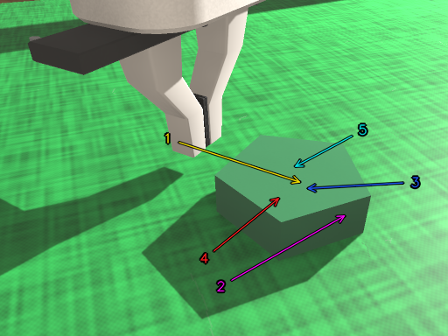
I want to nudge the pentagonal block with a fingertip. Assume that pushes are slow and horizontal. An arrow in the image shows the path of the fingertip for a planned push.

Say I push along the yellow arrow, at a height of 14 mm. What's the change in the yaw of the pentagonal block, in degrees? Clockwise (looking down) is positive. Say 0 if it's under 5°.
0
